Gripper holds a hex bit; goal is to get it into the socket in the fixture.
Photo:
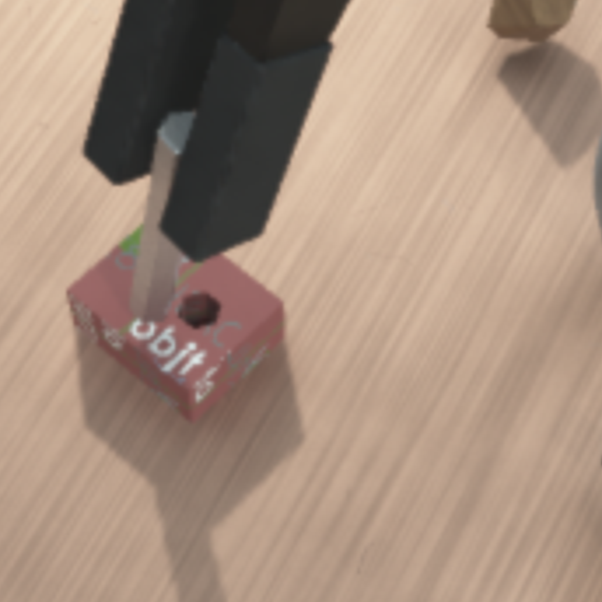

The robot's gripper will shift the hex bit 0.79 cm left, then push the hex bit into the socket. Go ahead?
Not yet. That move goes the wrong way. Swing the hex bit's back end 8° left and 9° to the far side, pivoting on its tip. Turn it 6° counterclockwise, as seen from its back end. Shift the hex bit 0.79 cm right. Then push it straight in.
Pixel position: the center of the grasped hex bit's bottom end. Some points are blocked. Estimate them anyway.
[150, 306]
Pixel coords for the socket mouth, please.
[199, 310]
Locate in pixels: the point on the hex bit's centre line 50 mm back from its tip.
[178, 163]
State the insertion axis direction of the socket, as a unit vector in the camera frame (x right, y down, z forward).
[0.01, 0.51, 0.86]
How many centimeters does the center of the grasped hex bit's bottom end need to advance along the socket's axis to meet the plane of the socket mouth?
0.29 cm
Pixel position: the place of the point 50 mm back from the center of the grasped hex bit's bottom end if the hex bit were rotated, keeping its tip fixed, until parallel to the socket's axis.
[123, 119]
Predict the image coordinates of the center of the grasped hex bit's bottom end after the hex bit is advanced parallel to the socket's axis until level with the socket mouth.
[151, 315]
